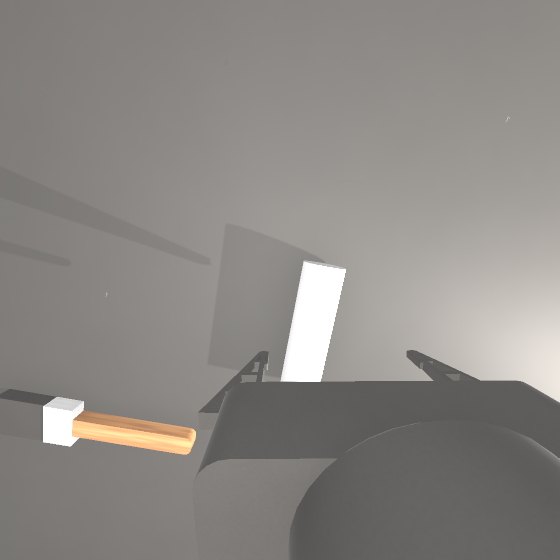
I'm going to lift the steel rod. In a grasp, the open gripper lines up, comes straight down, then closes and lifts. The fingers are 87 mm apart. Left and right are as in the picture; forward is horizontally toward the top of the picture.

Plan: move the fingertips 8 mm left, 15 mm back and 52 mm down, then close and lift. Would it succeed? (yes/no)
yes

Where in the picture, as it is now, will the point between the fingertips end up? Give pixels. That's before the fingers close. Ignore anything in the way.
[312, 340]

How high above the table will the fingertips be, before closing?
9 mm
